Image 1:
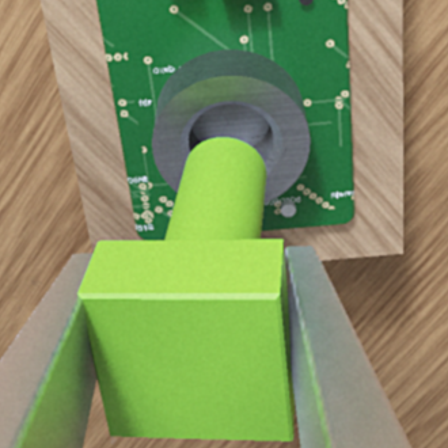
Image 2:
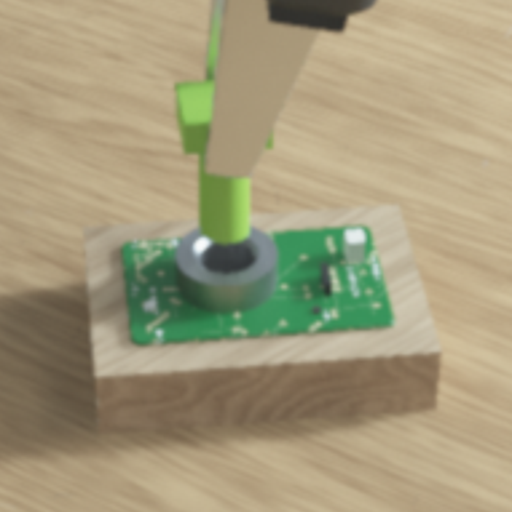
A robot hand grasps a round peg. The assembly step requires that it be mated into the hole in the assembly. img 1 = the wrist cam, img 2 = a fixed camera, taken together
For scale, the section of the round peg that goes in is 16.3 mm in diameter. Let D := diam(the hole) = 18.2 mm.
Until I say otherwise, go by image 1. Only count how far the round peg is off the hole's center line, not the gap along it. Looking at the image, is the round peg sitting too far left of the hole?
Yes
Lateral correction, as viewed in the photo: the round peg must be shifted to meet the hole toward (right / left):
Right
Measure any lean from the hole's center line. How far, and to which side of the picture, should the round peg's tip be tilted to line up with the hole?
6.9° to the left
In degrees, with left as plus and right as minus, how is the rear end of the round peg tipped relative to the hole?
+6.9°
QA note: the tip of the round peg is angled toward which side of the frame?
Right
